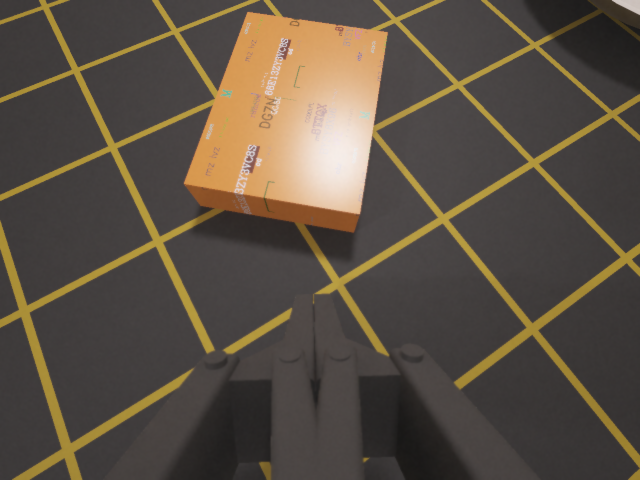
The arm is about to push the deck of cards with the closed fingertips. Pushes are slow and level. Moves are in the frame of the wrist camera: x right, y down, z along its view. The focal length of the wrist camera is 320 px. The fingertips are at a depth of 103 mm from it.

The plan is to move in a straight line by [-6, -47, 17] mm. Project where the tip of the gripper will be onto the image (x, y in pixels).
[297, 187]

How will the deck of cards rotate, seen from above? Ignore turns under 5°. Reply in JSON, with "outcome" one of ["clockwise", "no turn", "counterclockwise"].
{"outcome": "no turn"}
